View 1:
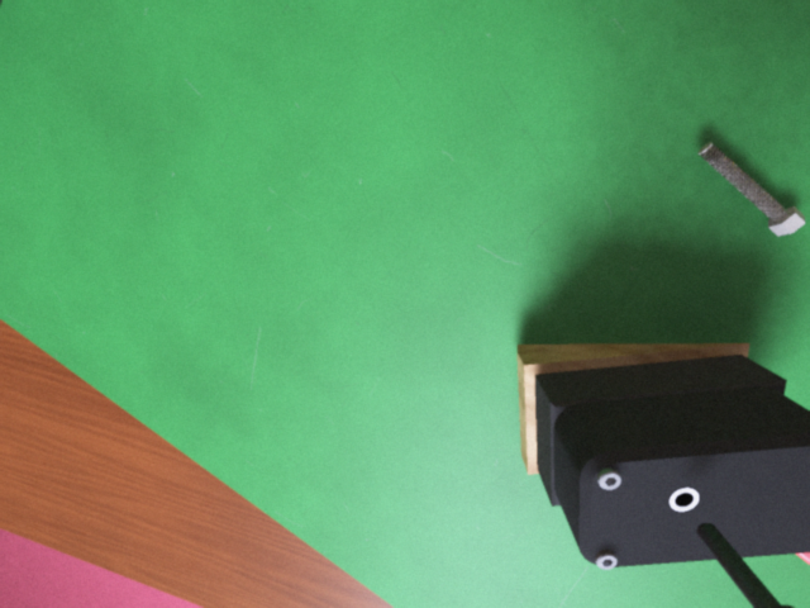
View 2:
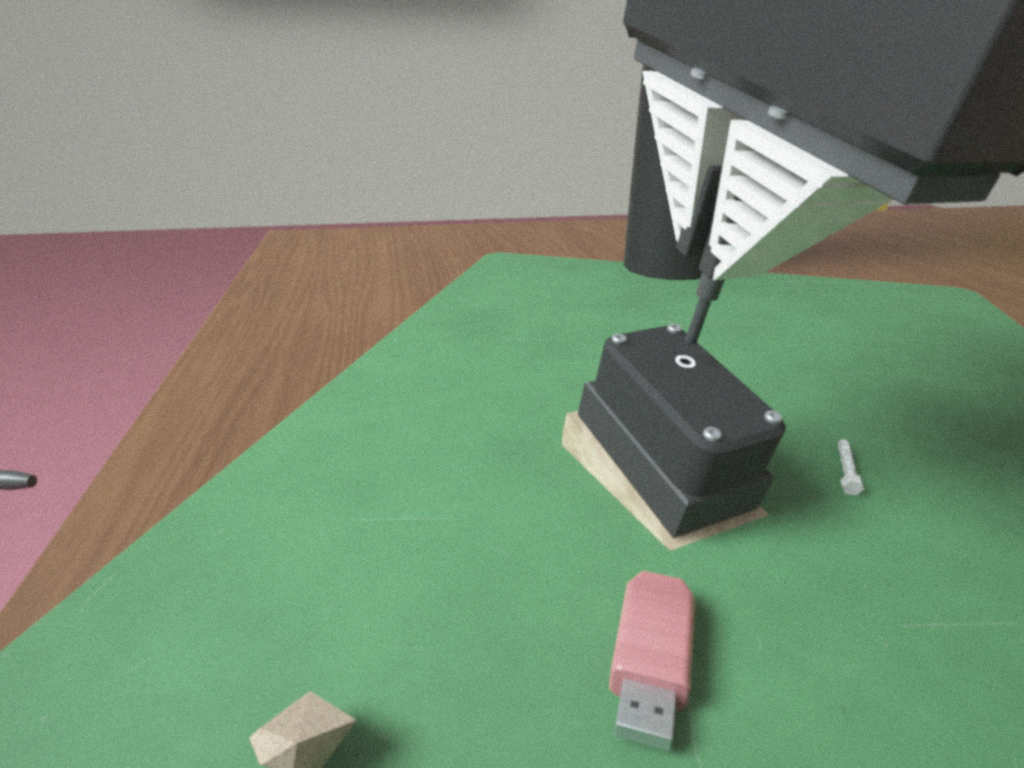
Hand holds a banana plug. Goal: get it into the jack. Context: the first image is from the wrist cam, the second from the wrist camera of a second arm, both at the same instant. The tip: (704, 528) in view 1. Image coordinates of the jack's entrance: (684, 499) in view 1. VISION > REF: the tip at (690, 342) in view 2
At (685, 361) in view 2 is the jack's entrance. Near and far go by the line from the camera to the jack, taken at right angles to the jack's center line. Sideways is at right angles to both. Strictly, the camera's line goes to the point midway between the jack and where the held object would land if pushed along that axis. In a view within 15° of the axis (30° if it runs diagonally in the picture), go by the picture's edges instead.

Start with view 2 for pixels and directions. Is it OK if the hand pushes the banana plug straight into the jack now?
Yes. It's lined up and straight, so push it straight in.
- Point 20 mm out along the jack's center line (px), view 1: (754, 586)
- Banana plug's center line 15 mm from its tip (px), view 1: (763, 601)
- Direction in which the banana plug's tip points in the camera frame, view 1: [0.00, -0.31, 0.95]
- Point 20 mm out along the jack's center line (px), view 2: (702, 310)
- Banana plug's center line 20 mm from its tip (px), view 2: (709, 289)
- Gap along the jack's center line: 7.6 mm
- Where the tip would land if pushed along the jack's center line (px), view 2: (684, 360)
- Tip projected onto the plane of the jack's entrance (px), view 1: (681, 500)
